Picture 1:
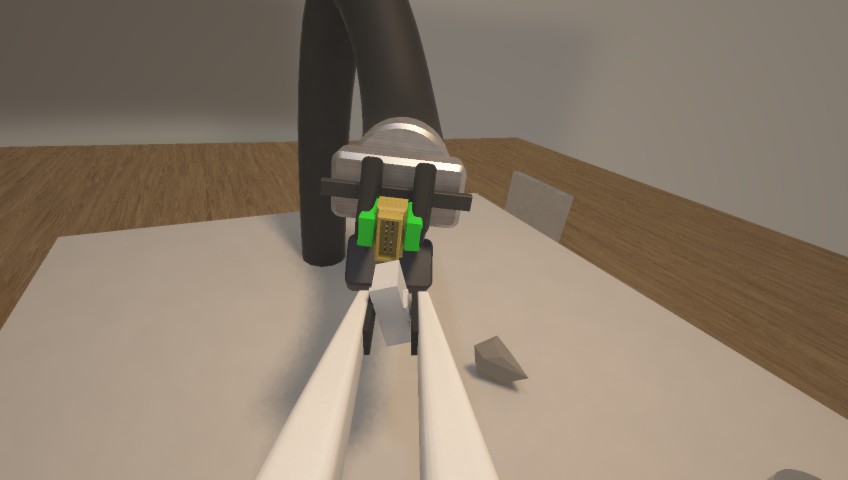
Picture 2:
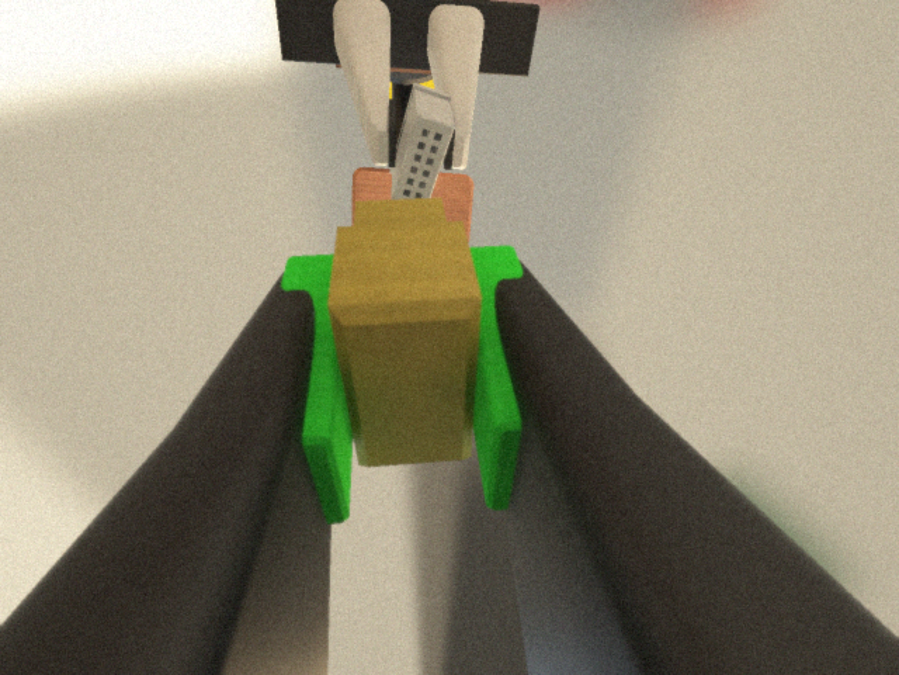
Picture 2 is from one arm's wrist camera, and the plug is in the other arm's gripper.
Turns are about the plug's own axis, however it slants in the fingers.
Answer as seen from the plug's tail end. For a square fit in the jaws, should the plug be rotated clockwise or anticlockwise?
clockwise

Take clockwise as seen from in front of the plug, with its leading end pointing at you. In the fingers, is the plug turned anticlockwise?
no
